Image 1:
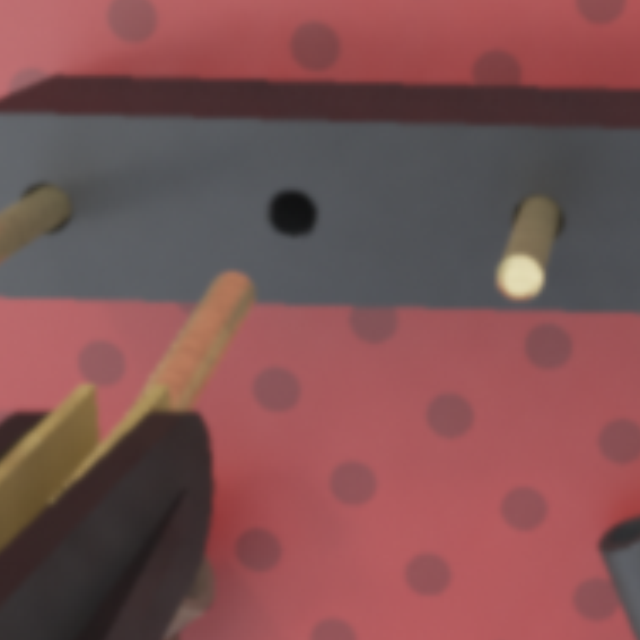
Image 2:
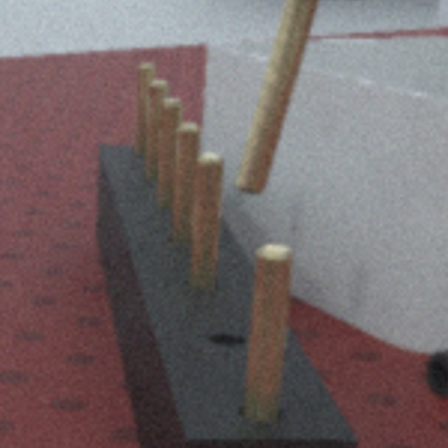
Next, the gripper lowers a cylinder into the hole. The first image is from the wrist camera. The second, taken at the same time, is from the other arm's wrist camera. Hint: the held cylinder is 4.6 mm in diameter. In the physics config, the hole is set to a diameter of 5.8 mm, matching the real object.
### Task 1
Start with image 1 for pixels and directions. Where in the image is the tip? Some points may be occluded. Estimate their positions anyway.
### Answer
(236, 289)
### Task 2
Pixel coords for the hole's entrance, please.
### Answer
(292, 214)
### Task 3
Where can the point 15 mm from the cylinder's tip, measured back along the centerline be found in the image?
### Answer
(187, 367)
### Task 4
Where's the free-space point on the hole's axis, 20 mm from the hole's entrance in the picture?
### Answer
(244, 265)
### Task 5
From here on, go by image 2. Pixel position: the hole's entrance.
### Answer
(227, 338)
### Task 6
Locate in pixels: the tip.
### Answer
(248, 191)
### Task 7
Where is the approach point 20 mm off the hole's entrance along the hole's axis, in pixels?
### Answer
(237, 214)
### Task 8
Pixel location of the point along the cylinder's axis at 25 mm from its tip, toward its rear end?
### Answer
(296, 22)
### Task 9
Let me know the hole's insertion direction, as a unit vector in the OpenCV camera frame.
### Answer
[-0.04, 0.92, 0.38]
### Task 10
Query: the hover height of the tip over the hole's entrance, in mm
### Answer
24 mm
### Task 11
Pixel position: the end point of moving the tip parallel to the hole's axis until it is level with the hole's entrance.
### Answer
(236, 338)
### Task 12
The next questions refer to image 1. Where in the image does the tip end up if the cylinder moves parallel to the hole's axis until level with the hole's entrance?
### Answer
(292, 226)
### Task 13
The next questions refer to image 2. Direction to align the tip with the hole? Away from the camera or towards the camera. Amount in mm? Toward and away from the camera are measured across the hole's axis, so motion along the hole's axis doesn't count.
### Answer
0 mm
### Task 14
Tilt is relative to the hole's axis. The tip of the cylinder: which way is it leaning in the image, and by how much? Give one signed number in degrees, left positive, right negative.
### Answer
11°
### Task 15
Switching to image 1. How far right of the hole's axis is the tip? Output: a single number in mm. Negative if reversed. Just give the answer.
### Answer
0
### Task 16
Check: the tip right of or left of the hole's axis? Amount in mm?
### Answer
0 mm
